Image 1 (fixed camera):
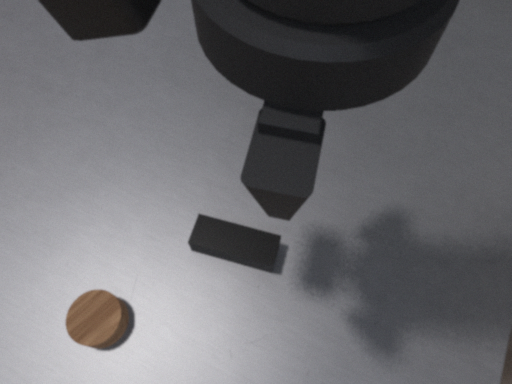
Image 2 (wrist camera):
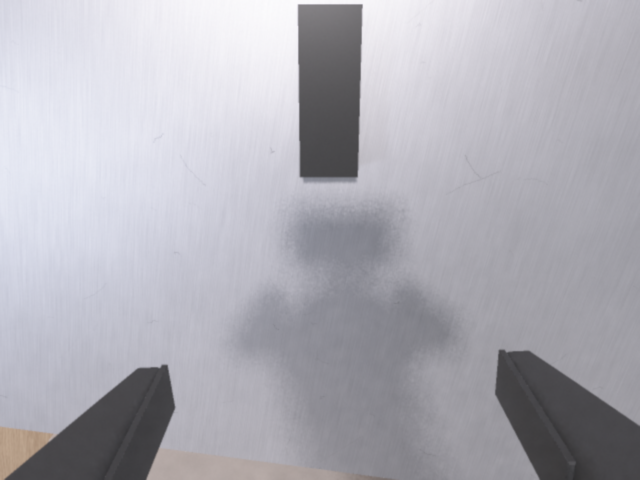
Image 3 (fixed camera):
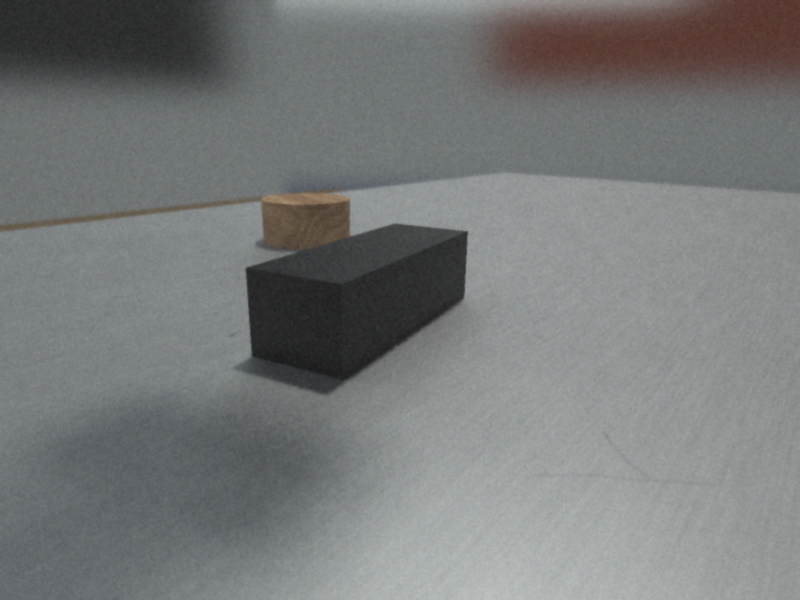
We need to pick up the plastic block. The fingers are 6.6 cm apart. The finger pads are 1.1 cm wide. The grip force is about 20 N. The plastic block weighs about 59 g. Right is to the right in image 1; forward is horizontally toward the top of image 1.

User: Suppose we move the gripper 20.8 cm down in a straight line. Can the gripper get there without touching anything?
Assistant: No
